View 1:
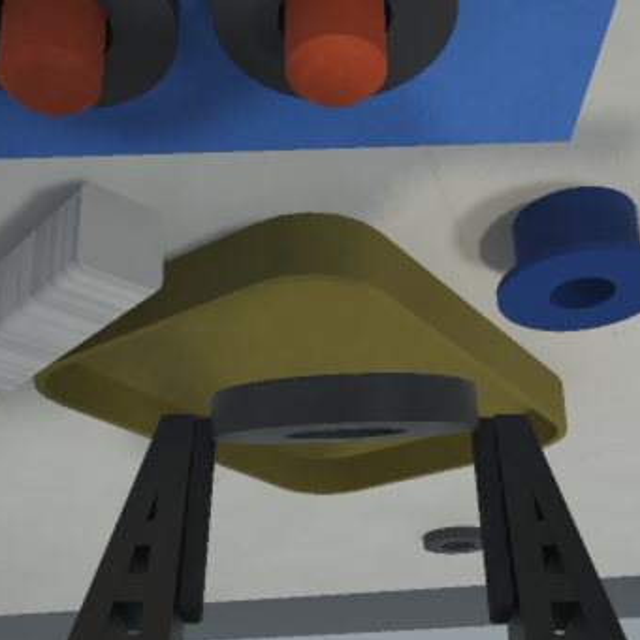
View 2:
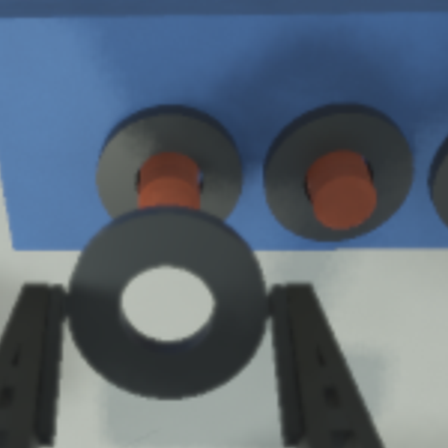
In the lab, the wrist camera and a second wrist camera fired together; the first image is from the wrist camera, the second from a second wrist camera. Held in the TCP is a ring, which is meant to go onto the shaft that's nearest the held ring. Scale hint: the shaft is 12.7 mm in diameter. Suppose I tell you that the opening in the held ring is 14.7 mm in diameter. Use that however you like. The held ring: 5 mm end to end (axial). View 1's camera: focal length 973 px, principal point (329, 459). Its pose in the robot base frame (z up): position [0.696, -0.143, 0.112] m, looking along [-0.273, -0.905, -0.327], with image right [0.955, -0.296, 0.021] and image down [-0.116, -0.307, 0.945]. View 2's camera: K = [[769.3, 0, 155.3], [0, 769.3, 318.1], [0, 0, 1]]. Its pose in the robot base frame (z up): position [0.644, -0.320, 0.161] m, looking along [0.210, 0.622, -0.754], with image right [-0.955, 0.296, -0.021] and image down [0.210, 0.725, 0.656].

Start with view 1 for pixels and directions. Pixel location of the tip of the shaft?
(336, 81)
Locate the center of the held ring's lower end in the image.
(343, 391)
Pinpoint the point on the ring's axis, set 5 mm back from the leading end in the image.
(345, 433)
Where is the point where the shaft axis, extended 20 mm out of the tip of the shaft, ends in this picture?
(340, 220)
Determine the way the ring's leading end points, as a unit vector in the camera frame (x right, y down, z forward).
[-0.04, -1.00, 0.05]
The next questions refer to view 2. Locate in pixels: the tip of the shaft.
(168, 208)
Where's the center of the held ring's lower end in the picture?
(167, 299)
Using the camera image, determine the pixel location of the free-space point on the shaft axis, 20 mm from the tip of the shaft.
(168, 267)
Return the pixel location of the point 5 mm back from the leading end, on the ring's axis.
(166, 311)
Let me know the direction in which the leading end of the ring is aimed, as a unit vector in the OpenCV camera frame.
[0.04, -0.42, 0.91]
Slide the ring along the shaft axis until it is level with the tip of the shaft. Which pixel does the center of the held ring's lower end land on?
(169, 175)
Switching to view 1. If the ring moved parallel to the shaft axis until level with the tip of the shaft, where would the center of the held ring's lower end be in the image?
(335, 122)
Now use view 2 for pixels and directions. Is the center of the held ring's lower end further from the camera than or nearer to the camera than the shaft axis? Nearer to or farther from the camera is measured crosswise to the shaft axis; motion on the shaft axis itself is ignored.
nearer
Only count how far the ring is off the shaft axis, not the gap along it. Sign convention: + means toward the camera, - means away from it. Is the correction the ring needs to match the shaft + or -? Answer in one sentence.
The correction is -.
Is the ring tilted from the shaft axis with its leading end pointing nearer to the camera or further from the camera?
further
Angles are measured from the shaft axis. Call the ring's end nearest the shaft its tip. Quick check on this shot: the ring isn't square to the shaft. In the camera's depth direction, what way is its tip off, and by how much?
Away from the camera, 16.4°
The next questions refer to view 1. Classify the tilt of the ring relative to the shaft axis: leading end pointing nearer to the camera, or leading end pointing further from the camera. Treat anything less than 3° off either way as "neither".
nearer
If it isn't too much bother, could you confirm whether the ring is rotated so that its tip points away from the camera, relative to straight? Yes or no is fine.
No
